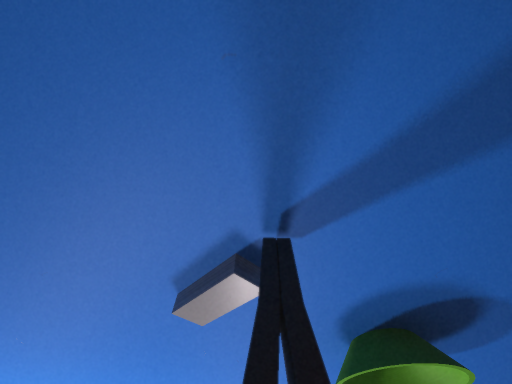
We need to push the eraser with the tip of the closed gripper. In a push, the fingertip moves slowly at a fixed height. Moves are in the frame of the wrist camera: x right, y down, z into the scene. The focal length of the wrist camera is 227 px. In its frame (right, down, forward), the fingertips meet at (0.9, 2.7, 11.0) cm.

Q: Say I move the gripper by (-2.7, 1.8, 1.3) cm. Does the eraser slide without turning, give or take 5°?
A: No

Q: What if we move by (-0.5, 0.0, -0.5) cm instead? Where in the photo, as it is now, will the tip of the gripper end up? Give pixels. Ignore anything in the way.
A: (266, 250)

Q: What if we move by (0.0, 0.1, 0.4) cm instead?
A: (274, 247)
